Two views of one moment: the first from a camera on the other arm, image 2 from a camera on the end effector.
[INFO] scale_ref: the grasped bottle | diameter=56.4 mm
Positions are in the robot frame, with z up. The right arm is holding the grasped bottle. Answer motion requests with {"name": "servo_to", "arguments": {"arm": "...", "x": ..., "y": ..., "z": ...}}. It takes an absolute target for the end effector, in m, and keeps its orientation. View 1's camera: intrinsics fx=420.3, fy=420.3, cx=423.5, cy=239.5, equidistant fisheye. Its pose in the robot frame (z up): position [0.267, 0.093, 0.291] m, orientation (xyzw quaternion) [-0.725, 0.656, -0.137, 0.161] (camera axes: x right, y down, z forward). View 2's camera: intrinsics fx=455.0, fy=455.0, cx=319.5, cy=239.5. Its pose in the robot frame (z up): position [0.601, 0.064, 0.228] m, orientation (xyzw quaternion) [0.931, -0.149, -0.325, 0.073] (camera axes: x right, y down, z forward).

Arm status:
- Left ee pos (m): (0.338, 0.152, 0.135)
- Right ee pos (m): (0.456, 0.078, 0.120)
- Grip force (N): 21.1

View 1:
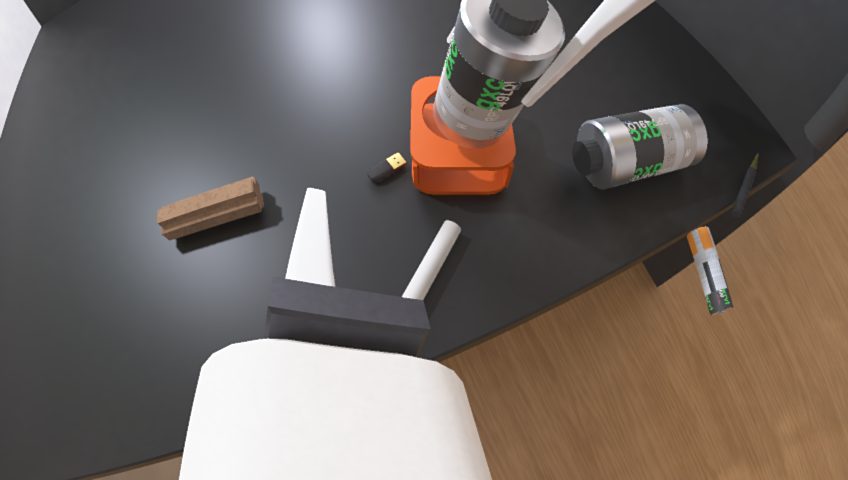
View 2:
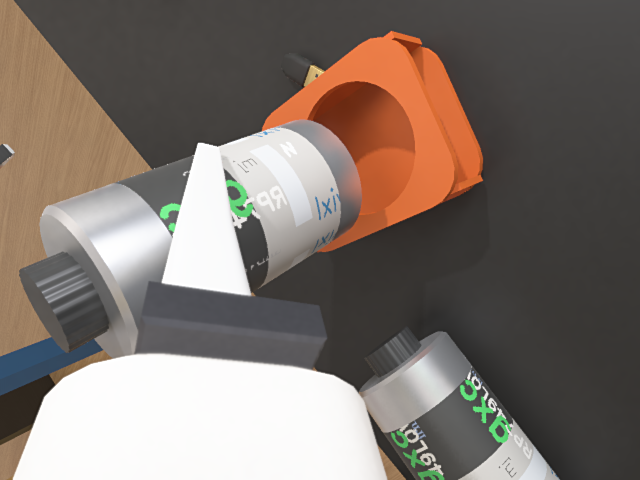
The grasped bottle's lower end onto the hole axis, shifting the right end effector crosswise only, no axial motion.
{"name": "servo_to", "arguments": {"arm": "right", "x": 0.472, "y": 0.085, "z": 0.120}}
